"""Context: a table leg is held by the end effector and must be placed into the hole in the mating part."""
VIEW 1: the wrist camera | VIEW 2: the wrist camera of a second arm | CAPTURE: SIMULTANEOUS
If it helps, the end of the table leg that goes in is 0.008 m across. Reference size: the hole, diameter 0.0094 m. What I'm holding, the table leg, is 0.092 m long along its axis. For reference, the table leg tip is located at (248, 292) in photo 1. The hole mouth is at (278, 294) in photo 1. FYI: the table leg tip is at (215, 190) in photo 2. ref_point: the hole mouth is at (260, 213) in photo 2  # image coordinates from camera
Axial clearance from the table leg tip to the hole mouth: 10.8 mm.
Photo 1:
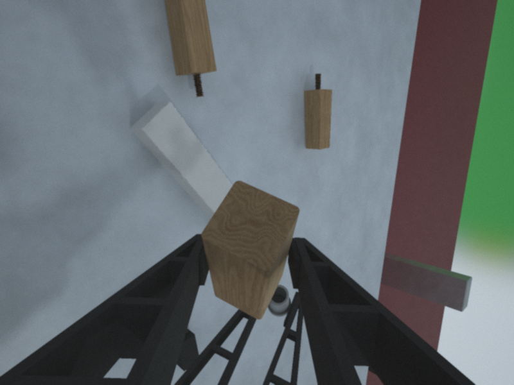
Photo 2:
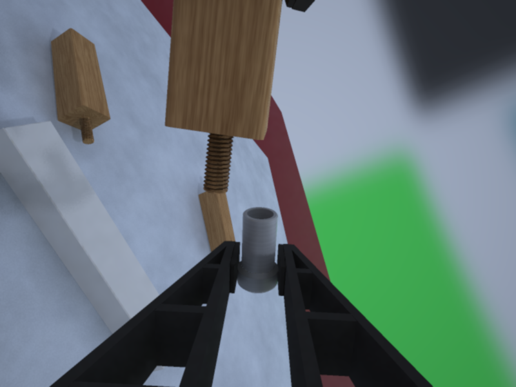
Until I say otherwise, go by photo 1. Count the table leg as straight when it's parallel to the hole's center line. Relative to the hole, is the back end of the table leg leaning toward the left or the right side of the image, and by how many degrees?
Toward the right side, 6 degrees
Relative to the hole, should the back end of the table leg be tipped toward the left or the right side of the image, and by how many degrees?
Toward the left side, 6 degrees
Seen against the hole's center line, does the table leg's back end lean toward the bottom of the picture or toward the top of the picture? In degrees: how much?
0°
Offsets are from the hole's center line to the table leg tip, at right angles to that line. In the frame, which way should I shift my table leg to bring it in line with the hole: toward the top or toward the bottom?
top
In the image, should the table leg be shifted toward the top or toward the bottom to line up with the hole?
Toward the top
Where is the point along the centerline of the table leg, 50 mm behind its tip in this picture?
(250, 264)
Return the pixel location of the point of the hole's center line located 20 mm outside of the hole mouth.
(278, 286)
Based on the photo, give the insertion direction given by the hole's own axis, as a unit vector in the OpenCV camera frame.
[0.07, 0.50, 0.86]
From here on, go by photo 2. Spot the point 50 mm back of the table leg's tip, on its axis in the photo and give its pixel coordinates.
(232, 13)
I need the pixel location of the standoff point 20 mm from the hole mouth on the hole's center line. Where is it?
(262, 157)
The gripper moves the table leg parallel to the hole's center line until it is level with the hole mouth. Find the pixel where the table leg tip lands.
(215, 221)
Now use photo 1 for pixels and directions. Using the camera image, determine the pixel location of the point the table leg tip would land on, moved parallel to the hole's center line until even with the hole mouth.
(250, 297)
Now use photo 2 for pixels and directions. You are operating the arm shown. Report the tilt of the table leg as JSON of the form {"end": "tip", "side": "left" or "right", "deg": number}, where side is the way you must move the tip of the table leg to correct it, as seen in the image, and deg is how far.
{"end": "tip", "side": "right", "deg": 6}
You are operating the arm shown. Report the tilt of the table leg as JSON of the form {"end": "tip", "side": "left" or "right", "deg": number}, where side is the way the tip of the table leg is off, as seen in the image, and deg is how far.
{"end": "tip", "side": "left", "deg": 6}
